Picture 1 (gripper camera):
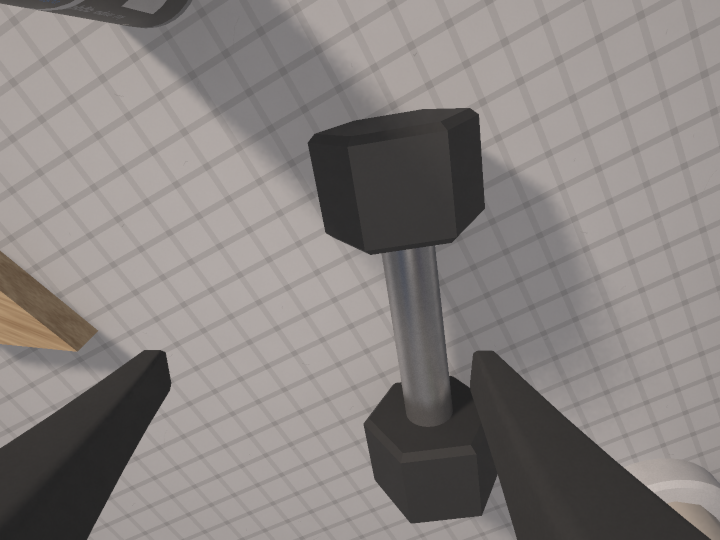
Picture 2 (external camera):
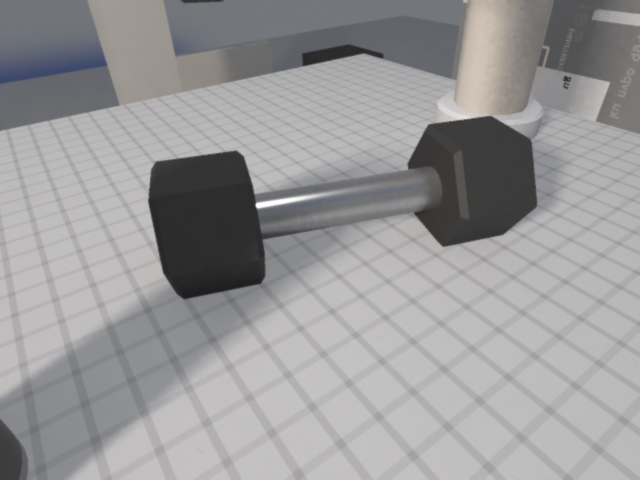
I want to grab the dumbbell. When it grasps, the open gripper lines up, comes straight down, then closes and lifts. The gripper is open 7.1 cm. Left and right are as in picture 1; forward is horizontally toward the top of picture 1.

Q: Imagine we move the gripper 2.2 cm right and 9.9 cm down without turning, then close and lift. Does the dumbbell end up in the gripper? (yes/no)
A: no

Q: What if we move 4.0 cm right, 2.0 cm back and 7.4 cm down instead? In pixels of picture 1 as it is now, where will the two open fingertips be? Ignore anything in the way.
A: (347, 302) and (528, 303)

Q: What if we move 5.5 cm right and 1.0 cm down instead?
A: (398, 347) and (680, 348)

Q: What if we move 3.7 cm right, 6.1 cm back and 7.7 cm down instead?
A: (343, 384) and (509, 385)

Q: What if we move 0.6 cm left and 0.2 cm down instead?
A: (148, 362) and (444, 363)

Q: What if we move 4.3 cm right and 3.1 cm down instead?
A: (354, 308) and (597, 309)

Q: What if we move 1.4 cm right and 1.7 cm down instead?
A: (244, 332) and (511, 332)

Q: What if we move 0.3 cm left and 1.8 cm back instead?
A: (166, 428) and (452, 429)

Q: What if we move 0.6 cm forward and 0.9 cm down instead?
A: (178, 325) and (465, 326)
